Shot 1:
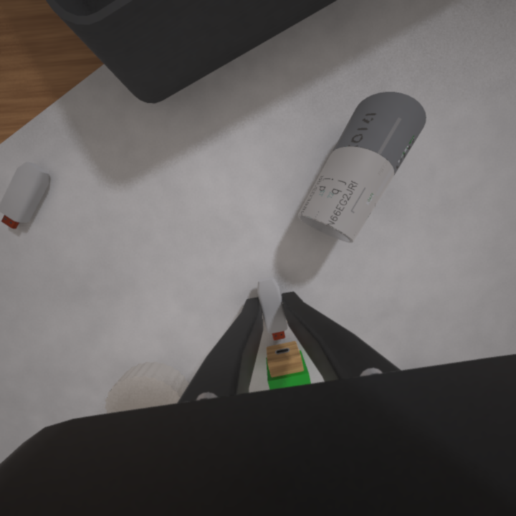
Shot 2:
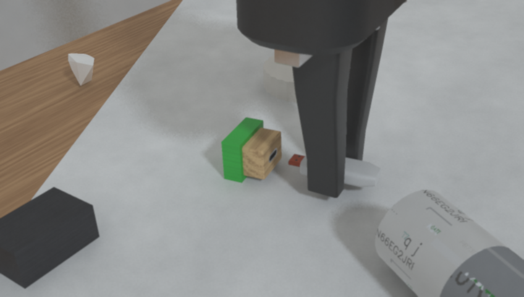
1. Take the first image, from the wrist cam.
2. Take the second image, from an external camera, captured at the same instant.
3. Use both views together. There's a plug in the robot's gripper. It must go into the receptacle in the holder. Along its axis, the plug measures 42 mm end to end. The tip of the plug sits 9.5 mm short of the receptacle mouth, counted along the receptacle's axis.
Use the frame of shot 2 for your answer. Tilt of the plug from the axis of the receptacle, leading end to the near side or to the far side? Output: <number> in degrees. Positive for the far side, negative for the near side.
0.2
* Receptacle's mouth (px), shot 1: (282, 351)
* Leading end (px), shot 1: (279, 338)
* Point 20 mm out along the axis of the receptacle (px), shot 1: (276, 324)
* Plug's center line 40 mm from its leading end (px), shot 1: (266, 282)
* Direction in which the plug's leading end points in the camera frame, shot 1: [0.22, 0.96, 0.18]
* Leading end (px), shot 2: (291, 159)
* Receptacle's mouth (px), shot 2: (272, 155)
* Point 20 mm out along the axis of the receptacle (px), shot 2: (312, 163)
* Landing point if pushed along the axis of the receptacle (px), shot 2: (272, 155)
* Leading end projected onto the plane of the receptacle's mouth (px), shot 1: (282, 351)
